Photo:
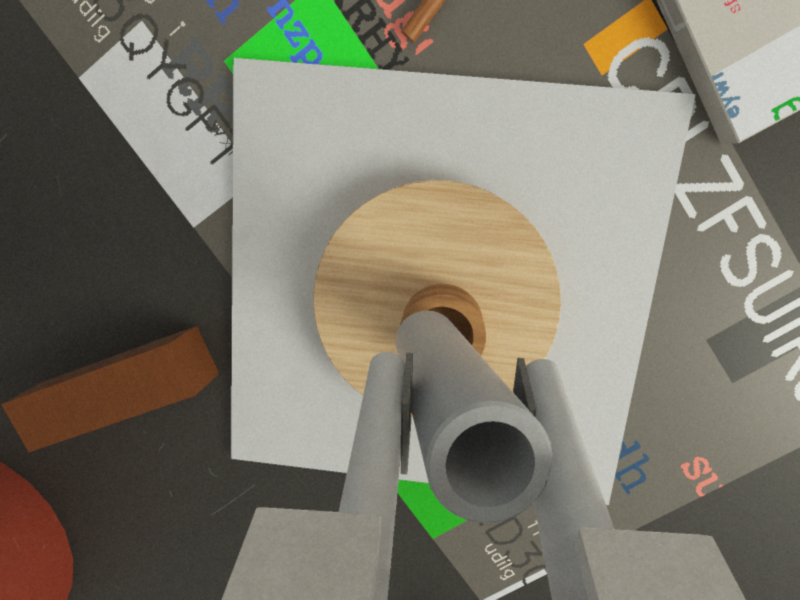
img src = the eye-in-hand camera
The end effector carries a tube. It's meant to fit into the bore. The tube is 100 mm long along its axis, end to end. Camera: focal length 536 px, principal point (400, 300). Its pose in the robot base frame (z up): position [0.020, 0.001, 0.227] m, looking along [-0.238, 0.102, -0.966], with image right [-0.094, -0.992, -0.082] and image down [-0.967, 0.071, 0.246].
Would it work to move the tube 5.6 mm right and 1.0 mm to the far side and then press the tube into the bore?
No. Tilt the tube's tail end 8° left and 7° to the far side, pivoting on its tip. Then make that move, and guide it straight in.
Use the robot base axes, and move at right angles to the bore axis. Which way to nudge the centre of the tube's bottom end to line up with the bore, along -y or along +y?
-y
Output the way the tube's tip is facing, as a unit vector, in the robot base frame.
[-0.10, 0.15, -0.98]
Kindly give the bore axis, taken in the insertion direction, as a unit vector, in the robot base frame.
[0.00, 0.00, -1.00]
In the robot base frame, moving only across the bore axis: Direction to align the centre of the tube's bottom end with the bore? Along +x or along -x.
-x
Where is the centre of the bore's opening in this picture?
(442, 336)
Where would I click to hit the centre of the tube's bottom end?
(426, 341)
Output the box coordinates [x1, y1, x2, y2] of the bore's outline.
[410, 306, 473, 366]
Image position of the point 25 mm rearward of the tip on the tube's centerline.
(435, 358)
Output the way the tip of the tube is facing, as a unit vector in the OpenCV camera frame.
[-0.06, -0.13, 0.99]
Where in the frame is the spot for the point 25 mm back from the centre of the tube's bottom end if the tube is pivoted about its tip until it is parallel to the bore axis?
(423, 367)
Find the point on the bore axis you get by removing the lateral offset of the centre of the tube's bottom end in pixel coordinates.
(441, 345)
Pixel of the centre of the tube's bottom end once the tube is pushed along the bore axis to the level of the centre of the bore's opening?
(427, 333)
